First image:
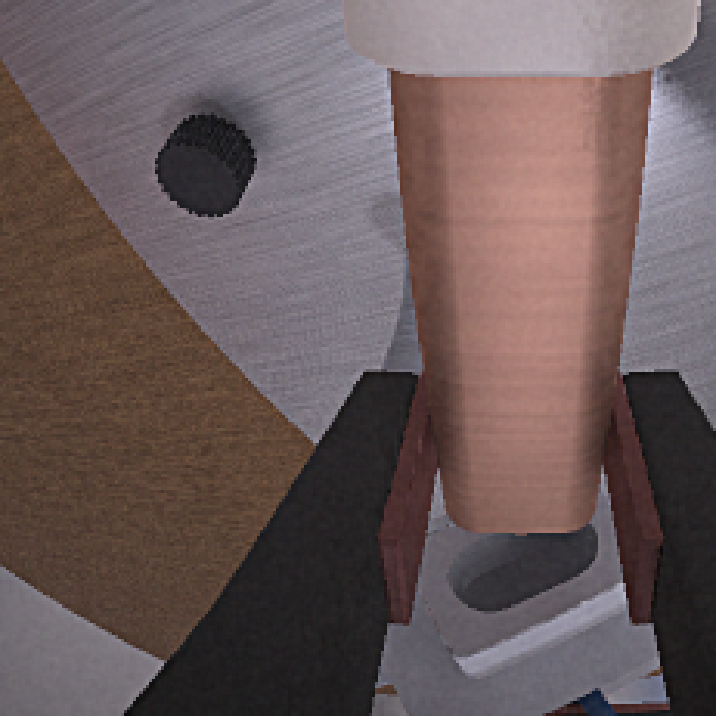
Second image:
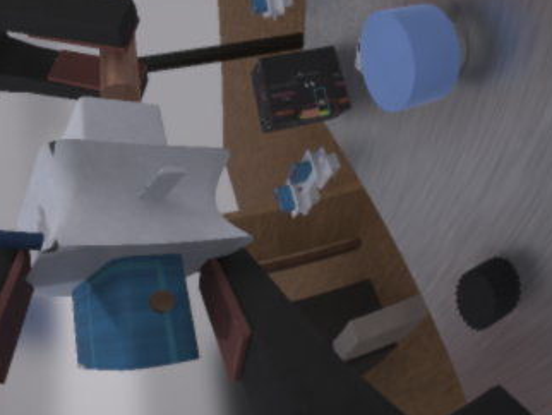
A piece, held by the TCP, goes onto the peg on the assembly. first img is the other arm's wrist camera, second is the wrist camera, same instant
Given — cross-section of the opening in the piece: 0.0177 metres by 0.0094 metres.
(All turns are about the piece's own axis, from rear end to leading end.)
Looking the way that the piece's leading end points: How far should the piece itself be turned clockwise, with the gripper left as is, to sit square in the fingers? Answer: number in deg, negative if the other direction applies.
-18.0
